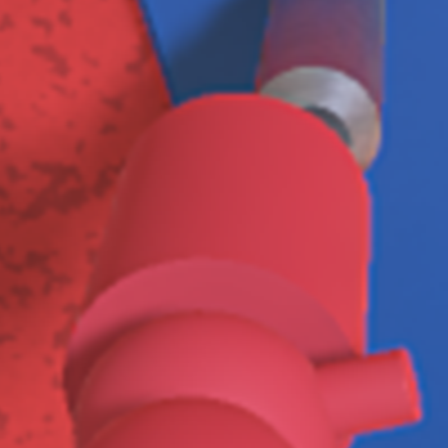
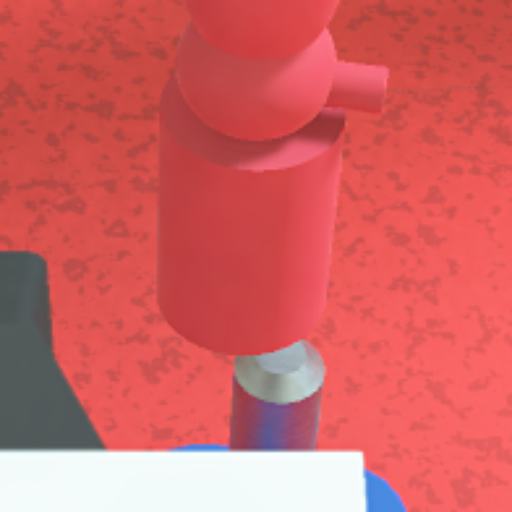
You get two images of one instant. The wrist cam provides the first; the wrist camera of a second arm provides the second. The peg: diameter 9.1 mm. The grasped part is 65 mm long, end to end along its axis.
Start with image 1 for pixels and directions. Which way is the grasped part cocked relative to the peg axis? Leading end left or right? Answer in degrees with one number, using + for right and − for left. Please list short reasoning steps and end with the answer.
Leading end at [245, 209]
20 mm back along its center line: [219, 359]
If it were straight, that would be at [219, 359]
The difference has a component of 0.0 px right
At about 17.93 px/mm, that's 0.0 / 17.93 = 0.0 mm
Its back end leans asin(0.0 / 20) = 0° that way
Answer: 0
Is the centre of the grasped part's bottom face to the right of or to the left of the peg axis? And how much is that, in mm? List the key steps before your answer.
Leading end at [245, 209], peg at [313, 141]
Gap along the axis ≈ 8.3 mm
Pushed straight on, it lands at [254, 158]
Its miss has a component of 56.5 px left
Scale that way ≈ 14.75 px/mm
Offset = 56.5 / 14.75 = 3.8 mm
Answer: Left, 3.8 mm
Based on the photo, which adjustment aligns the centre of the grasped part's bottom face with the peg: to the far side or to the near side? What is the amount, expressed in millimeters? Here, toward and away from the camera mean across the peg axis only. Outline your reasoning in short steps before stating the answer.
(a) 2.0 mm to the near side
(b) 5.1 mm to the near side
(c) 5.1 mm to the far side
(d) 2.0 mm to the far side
Image 1: leading end at [245, 209], peg at [313, 141]
Image 2: leading end at [240, 293], peg at [280, 354]
Let g be the gap along the axis, d the offset away from image 1's camera, and s the offset to the right in image 1
s ≈ -3.8 mm
In image 1 it looks 5.0 mm out along the axis: 0.39 g + 0.92 d + 0.03 s = 5.0
In image 2 it looks 5.4 mm out along the axis: 0.66 g - 0.67 d - 0.34 s = 5.4
Solving: g = 8.3 mm, d = 2.0 mm
Answer: a
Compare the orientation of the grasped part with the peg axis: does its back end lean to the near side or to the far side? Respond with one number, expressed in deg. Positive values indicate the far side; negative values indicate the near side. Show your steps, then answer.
If it were straight, the grasped part would be seen about 25° from end-on
It's seen about 25° from end-on
Its back end leans 25 - 25 = 0°
Answer: 0
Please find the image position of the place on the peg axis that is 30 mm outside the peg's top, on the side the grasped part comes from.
[290, 353]
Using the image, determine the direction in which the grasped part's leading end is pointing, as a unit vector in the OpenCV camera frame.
[-0.07, -0.55, 0.83]
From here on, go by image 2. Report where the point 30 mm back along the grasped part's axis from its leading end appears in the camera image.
[256, 50]
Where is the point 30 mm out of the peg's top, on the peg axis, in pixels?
[301, 127]
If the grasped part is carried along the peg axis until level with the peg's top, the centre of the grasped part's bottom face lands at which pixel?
[237, 351]
